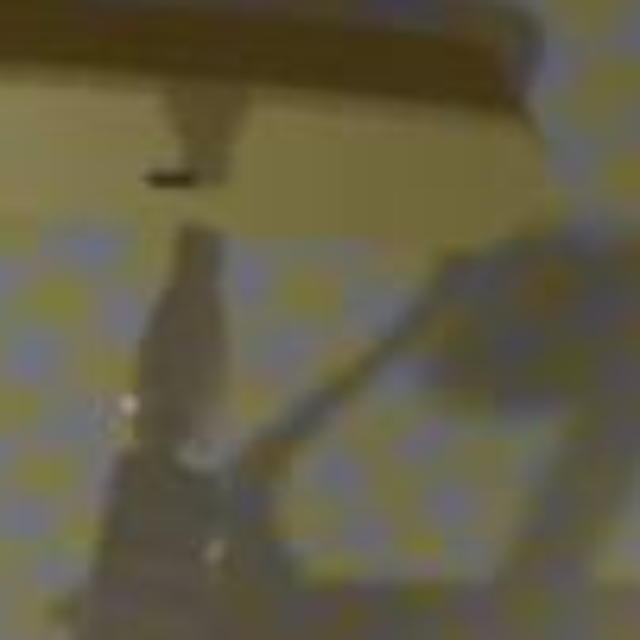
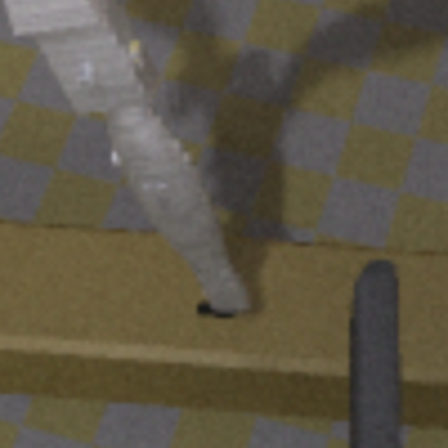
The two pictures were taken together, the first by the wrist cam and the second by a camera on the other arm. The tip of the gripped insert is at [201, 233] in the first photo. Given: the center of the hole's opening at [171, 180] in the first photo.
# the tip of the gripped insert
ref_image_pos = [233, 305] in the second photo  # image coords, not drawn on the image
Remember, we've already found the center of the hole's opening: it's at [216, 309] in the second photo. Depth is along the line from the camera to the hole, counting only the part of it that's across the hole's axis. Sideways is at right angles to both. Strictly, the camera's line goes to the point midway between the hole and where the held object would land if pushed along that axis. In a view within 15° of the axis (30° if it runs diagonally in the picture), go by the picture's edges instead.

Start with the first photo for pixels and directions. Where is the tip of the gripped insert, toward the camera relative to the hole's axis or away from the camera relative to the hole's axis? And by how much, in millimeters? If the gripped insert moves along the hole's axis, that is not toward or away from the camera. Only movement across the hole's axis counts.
away, 3.3 mm
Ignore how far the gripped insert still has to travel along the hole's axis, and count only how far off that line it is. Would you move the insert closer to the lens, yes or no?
Yes
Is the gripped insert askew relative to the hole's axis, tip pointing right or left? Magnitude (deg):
right, 13 degrees
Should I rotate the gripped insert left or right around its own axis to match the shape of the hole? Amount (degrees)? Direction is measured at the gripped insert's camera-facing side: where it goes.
Unclear from this view: somewhere between 5 degrees left and 26 degrees right. I'd look again from closer, or from another side.
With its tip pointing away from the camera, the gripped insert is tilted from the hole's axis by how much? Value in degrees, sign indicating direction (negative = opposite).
14
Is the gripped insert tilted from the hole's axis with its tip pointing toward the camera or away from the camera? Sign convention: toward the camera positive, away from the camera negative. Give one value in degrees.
-14
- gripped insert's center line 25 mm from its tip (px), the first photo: [182, 369]
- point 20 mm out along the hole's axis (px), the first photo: [210, 308]
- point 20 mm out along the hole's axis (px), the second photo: [210, 234]
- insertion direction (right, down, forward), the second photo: [0.02, 0.54, 0.84]
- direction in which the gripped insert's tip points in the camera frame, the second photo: [0.31, 0.63, 0.71]
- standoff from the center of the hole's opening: 5.8 mm
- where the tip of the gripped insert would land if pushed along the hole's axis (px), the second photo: [234, 326]
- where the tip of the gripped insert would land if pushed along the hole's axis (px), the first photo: [190, 198]
